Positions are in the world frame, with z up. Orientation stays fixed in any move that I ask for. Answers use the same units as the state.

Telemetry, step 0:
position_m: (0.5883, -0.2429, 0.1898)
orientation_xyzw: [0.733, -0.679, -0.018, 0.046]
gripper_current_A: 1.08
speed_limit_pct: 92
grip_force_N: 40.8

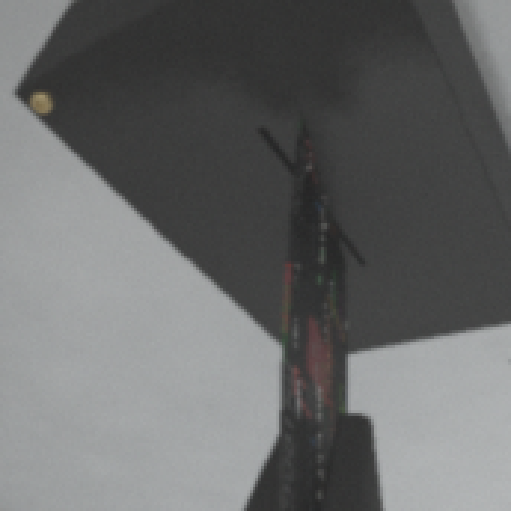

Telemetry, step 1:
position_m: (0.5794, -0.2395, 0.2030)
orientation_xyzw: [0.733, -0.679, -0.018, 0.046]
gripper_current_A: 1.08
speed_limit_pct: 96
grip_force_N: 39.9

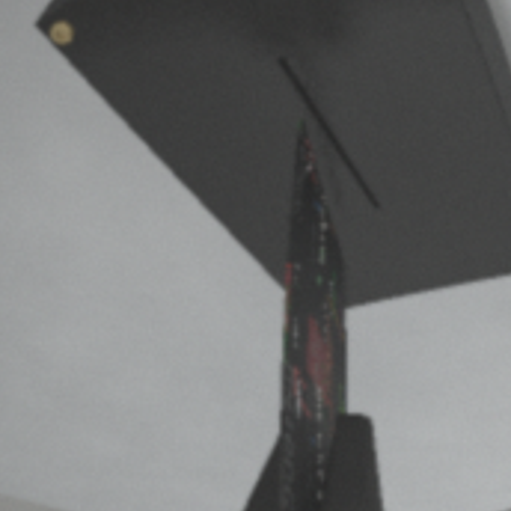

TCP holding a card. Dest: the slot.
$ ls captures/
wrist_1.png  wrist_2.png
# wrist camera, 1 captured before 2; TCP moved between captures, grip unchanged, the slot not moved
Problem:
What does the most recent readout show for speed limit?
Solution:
96%
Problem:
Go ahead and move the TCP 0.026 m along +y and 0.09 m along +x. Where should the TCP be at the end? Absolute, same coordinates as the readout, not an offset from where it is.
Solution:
(0.6694, -0.2135, 0.2030)
